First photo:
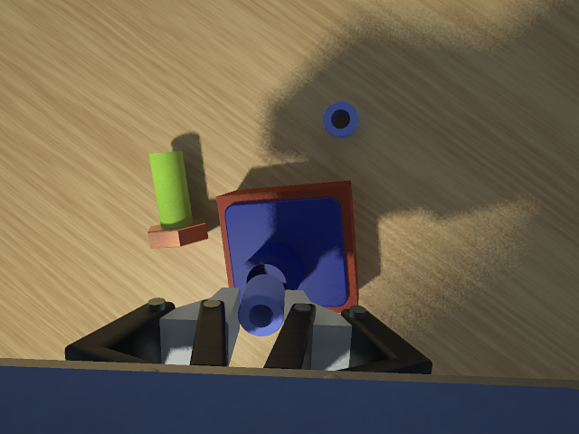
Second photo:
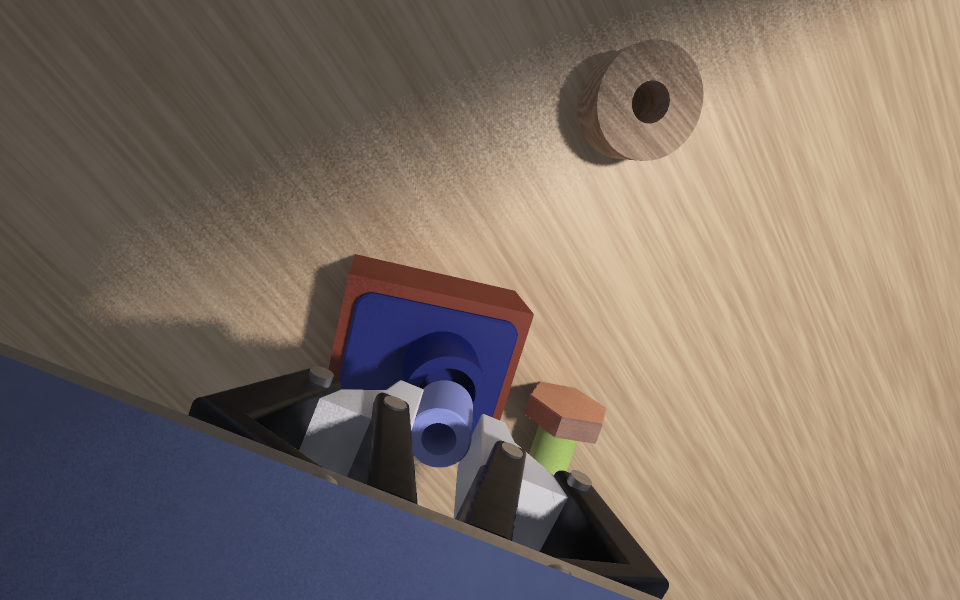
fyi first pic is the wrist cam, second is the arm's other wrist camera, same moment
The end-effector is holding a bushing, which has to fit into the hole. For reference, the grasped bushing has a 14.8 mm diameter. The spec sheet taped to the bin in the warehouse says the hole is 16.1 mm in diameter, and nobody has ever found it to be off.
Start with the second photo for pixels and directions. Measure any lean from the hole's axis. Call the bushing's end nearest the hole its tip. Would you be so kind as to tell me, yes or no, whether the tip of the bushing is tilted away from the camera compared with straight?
Yes
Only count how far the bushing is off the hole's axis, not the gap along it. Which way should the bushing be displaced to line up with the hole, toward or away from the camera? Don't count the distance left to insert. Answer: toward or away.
away
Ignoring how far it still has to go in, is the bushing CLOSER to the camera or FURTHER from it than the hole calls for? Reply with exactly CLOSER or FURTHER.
CLOSER
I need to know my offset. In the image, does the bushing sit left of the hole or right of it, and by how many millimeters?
Left of it, 1 mm
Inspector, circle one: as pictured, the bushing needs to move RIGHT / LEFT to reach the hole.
Right
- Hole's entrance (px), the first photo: (266, 283)
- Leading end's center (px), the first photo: (264, 293)
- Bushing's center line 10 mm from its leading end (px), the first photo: (262, 305)
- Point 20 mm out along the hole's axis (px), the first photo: (250, 306)
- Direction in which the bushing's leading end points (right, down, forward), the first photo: [0.01, -0.21, 0.98]
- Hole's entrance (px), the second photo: (446, 395)
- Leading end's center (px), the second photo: (444, 407)
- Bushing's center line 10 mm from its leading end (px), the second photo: (441, 424)
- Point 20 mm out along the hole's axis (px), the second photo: (455, 435)
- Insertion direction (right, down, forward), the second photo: [-0.17, -0.30, 0.94]
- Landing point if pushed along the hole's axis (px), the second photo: (441, 392)
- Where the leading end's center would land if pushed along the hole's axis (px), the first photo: (270, 285)
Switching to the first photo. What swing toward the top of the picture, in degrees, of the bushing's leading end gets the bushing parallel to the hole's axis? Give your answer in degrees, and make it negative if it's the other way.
-1
